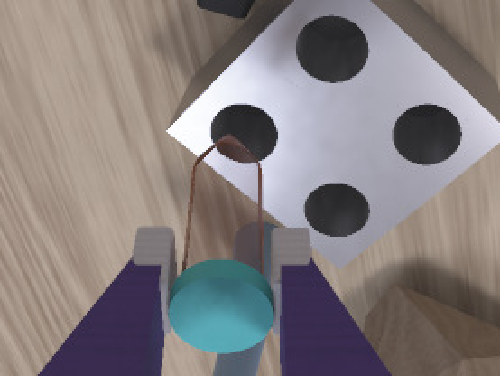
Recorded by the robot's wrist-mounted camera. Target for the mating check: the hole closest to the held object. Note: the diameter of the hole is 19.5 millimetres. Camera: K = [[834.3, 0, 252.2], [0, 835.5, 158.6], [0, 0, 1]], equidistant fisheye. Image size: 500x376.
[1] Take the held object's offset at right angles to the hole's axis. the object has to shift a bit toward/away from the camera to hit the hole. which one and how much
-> away, 9.5 mm

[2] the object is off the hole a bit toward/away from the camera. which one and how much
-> toward, 9.5 mm

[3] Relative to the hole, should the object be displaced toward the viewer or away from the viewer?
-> Away from the viewer

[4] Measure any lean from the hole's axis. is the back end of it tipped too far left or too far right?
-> right

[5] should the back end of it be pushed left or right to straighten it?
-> left

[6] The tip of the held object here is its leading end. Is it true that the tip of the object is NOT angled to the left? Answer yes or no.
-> no

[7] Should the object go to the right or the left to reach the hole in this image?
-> The right

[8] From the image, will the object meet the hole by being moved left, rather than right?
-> No

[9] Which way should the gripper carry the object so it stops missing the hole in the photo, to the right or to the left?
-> It should carry it to the right.
